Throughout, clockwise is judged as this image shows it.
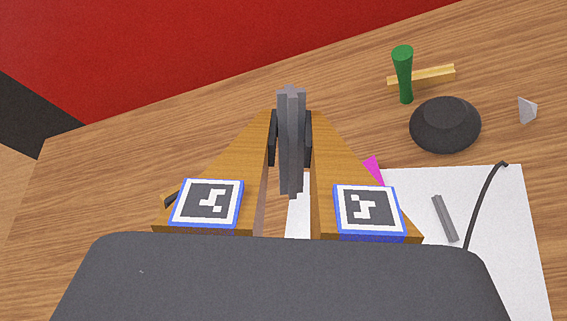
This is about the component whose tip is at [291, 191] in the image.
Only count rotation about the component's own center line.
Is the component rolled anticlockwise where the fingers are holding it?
Yes
